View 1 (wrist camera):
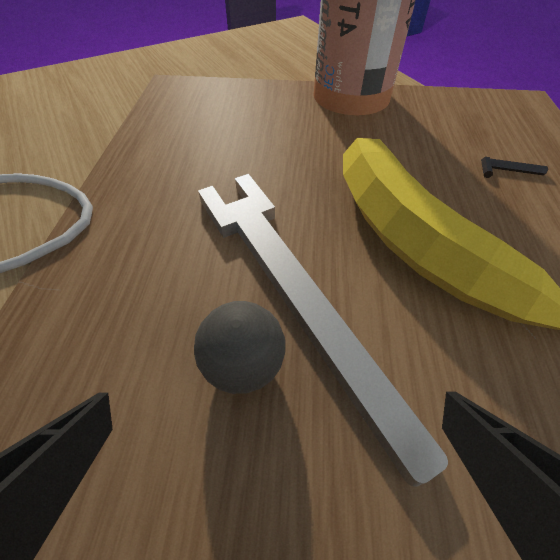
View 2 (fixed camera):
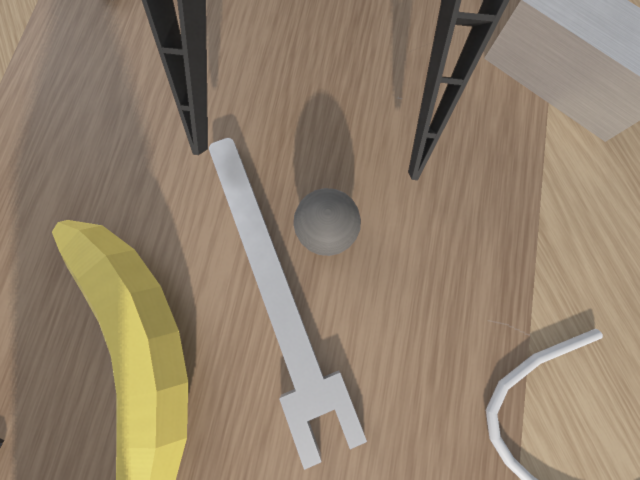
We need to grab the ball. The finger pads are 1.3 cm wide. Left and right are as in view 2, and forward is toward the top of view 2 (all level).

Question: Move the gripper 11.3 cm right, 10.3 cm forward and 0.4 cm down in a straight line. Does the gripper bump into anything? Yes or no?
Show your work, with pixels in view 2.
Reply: Path of the gripper's tip: (305, 163) to (501, 3)
Height above the table: 2.6 cm to 2.2 cm
After 6.9 cm, a finger hits the trapezoidal solid steel block at (540, 12).
Answer: Yes
